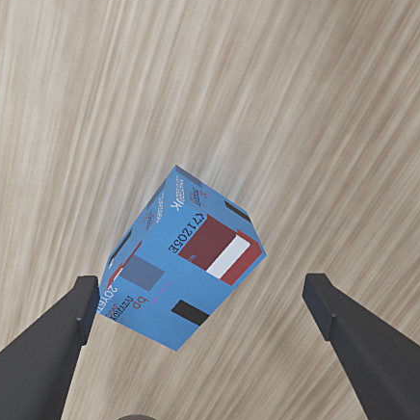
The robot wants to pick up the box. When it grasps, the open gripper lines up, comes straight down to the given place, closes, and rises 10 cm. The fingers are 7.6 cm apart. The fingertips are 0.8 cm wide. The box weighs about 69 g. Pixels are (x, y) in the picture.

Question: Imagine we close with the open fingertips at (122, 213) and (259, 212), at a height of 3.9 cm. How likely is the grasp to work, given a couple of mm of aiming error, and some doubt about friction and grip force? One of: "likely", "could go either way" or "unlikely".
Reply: unlikely
